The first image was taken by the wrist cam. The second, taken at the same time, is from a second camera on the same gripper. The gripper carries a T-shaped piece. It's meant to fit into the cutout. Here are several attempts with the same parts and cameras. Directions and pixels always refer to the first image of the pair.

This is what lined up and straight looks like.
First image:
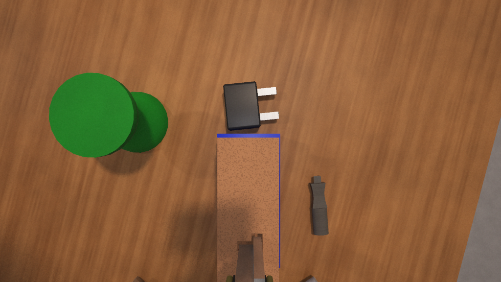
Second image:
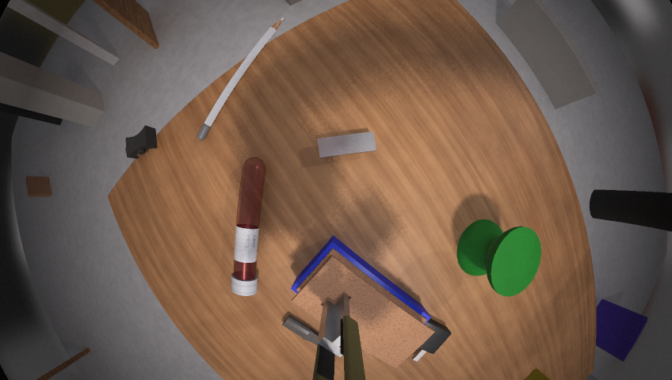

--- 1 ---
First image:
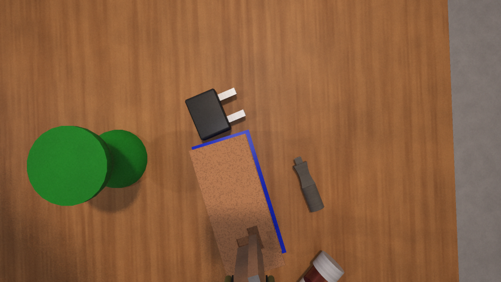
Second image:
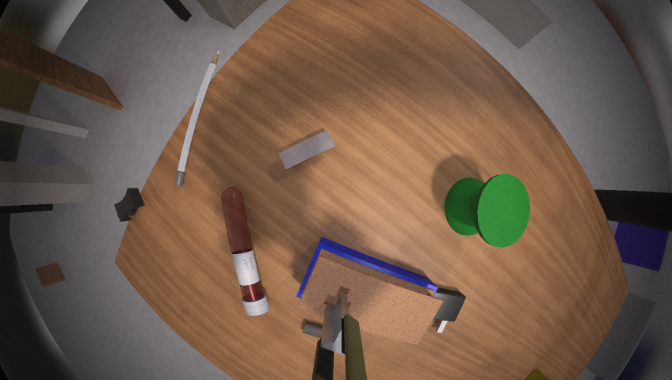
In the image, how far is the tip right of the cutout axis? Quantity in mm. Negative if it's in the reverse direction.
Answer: +0.1
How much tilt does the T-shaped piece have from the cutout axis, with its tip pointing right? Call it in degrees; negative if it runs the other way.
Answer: 0
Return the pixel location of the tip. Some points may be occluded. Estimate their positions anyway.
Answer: (249, 247)

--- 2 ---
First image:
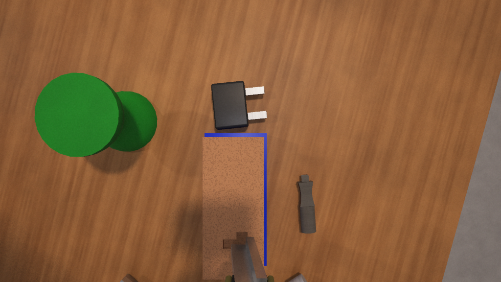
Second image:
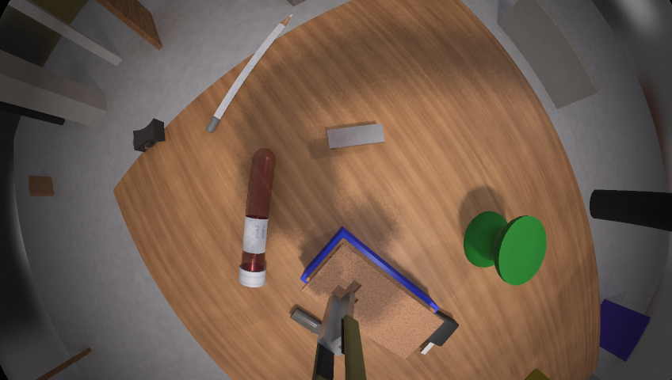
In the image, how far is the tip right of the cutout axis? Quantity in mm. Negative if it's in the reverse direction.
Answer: +4.9
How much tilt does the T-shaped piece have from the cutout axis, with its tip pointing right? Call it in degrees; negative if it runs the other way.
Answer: -8
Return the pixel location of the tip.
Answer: (241, 247)

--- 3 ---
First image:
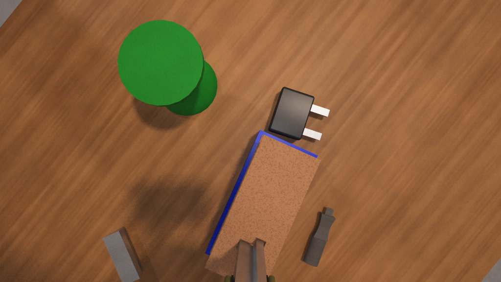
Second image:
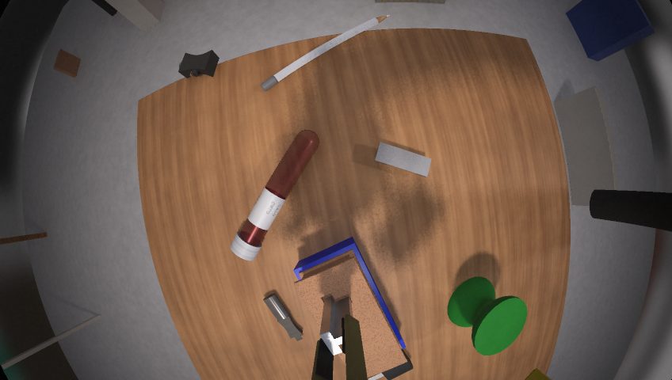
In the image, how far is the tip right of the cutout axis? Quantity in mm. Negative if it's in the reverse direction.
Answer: -0.6
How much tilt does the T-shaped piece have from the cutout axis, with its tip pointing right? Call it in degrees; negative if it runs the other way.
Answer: 0
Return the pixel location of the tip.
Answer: (248, 247)
